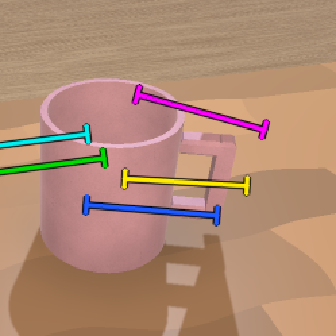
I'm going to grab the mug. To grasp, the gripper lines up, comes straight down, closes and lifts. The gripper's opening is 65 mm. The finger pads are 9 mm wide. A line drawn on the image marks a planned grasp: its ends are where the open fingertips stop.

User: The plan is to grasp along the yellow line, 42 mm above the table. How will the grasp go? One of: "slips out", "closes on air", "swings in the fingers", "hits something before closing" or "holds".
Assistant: holds
